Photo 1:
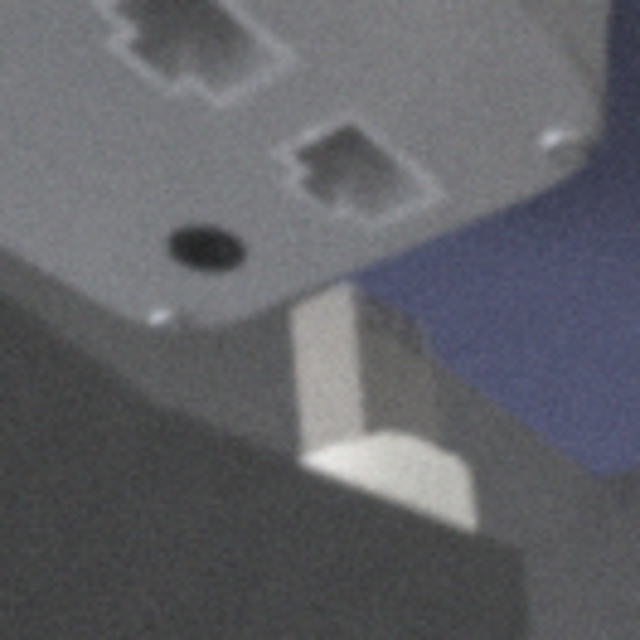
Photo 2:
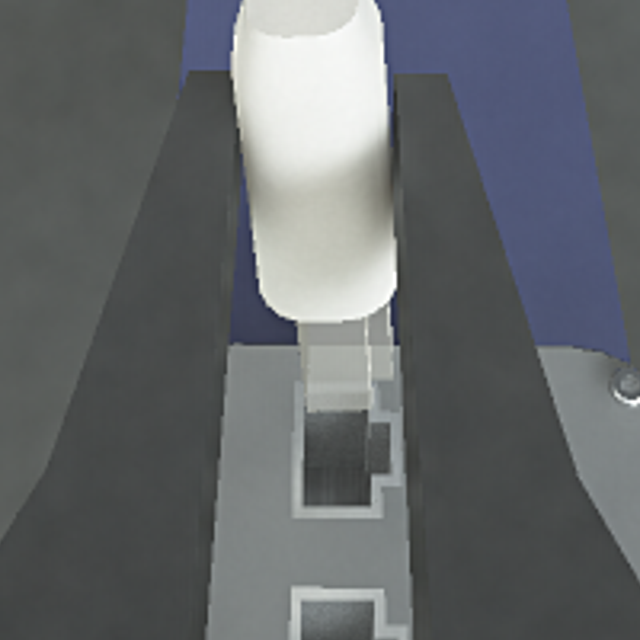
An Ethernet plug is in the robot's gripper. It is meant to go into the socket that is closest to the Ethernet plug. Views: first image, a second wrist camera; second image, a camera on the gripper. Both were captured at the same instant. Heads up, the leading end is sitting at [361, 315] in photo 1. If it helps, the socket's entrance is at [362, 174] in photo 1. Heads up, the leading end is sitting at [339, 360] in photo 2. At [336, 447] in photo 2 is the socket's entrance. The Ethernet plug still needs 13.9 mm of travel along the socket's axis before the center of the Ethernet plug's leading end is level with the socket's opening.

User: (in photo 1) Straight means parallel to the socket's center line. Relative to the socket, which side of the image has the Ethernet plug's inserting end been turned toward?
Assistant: Left

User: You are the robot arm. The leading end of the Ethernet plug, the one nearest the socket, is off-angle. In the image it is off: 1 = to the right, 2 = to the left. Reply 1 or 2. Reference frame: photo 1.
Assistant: 2

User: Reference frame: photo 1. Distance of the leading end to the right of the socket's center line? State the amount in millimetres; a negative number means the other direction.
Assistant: 0.7

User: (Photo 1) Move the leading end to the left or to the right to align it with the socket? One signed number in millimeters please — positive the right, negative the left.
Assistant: -0.7

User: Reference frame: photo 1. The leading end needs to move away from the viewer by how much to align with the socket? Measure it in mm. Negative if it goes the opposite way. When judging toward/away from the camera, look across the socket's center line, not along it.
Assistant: -1.0

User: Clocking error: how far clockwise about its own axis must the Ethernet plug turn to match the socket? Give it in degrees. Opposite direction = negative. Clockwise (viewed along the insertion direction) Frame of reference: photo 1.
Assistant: 0

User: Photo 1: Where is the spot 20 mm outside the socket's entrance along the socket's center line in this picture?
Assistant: [350, 372]

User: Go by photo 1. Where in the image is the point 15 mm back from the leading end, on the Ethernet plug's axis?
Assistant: [376, 472]

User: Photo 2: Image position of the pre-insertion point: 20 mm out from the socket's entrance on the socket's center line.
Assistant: [340, 336]

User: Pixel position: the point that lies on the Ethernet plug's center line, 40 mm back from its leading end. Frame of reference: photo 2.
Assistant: [309, 63]

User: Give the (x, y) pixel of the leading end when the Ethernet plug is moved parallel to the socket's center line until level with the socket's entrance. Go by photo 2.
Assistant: [337, 436]

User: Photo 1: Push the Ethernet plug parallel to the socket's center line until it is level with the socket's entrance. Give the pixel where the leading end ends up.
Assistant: [370, 181]

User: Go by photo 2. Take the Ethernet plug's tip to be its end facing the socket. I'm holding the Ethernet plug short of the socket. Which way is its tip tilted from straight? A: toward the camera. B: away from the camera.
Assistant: A

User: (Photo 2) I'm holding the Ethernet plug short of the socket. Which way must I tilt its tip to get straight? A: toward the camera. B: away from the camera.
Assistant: B

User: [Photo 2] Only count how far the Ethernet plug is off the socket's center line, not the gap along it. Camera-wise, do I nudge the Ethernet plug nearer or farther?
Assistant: nearer

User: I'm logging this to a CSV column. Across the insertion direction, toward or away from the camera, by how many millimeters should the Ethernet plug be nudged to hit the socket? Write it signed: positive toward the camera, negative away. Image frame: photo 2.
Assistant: 1.2
